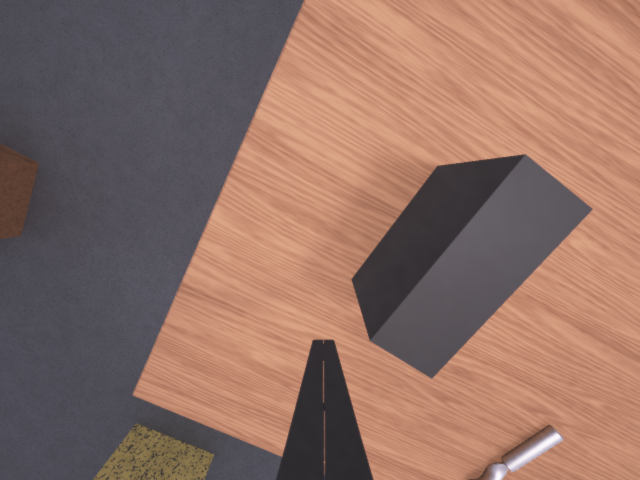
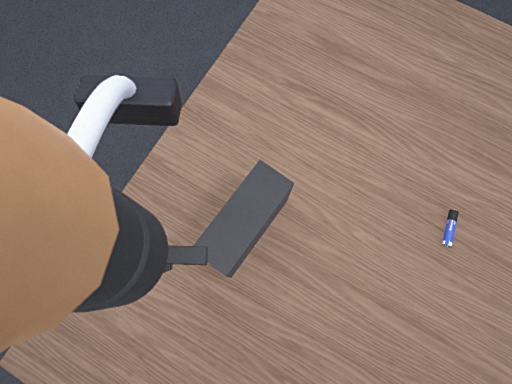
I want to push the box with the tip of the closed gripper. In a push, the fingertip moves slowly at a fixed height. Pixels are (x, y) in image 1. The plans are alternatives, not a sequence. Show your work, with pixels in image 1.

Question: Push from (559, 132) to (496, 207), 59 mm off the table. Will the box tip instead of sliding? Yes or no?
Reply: Center of mass: (435, 254)
The push is 59 mm up, and the edge of the base is 56 mm past the center of mass.
Tipping takes table friction over about 0.9, and most tables have less.
Answer: No

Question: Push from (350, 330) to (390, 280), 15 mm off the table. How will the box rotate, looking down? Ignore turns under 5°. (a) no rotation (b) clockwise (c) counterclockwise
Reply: Center of mass: (435, 254)
The line of the push goes through the center of mass.
That leaves almost no lever to turn it.
Answer: a
